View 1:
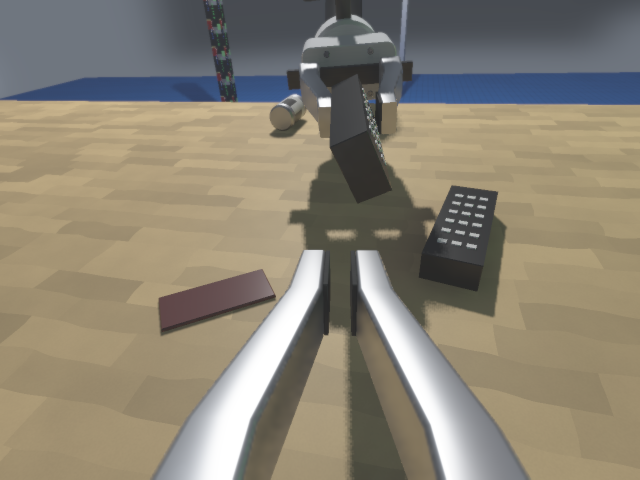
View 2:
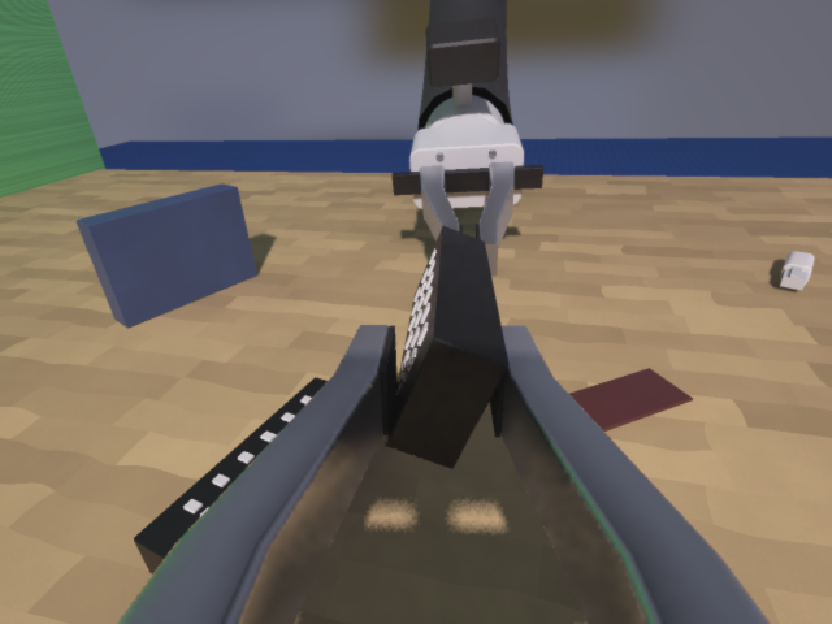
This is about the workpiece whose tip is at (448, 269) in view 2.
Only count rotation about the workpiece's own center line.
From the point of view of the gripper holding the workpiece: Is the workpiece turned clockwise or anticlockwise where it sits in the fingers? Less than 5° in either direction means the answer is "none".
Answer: Clockwise
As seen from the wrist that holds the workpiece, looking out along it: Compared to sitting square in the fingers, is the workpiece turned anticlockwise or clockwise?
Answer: Clockwise
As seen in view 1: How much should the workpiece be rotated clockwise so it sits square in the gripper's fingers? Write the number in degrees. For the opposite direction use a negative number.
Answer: +22
